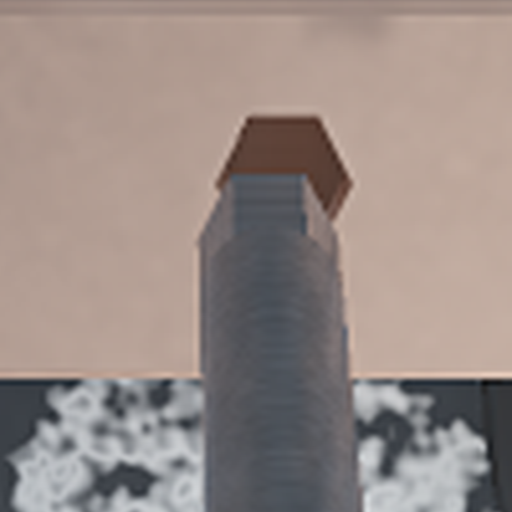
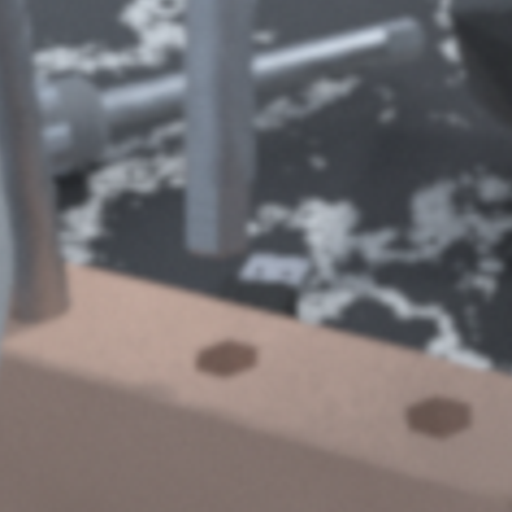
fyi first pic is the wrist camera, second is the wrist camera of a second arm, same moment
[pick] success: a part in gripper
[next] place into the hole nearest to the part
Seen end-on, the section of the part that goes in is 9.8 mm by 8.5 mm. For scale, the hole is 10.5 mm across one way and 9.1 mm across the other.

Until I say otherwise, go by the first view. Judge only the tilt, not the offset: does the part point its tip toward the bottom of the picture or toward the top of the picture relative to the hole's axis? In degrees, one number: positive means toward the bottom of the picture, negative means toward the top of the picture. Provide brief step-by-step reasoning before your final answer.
Tip at (268, 233)
30 mm back along its center line: (280, 450)
If it were straight, that would be at (254, 329)
The difference has a component of 124.5 px toward the bottom of the picture
At about 17.37 px/mm, that's 124.5 / 17.37 = 7.2 mm
Its back end leans asin(7.2 / 30) = 14° that way, so its tip points toward the top of the picture
Answer: -14
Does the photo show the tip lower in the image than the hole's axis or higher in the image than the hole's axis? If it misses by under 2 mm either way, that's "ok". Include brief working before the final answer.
Tip at (268, 233), hole at (284, 184)
Gap along the axis ≈ 18.7 mm
Pushed straight in, it lands at (275, 184)
Its miss has a component of 0.2 px toward the bottom of the picture
Scale that way ≈ 14.82 px/mm
Offset = 0.2 / 14.82 = 0.0 mm
Answer: ok
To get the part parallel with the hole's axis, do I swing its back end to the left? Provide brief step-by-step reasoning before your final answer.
Tip at (268, 233)
30 mm back along its center line: (280, 450)
If it were straight, that would be at (254, 329)
The difference has a component of 23.1 px to the right
At about 16.19 px/mm, that's 23.1 / 16.19 = 1.4 mm
Its back end leans asin(1.4 / 30) = 3° that way, so its tip points to the left
Answer: yes
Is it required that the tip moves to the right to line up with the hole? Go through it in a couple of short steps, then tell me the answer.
Tip at (268, 233), hole at (284, 184)
Gap along the axis ≈ 18.7 mm
Pushed straight in, it lands at (275, 184)
Its miss has a component of 9.4 px to the left
Scale that way ≈ 13.22 px/mm
Offset = 9.4 / 13.22 = 0.7 mm
Answer: yes
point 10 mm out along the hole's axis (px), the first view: (281, 209)
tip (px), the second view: (219, 247)
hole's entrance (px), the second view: (226, 358)
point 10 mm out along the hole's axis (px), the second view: (220, 299)
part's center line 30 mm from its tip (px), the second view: (219, 37)
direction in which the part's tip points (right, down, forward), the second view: [-0.02, 0.98, 0.22]
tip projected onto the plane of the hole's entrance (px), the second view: (231, 359)
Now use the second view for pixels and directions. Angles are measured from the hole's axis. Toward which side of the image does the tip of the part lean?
Left
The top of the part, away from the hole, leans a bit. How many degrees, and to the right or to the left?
6° to the right
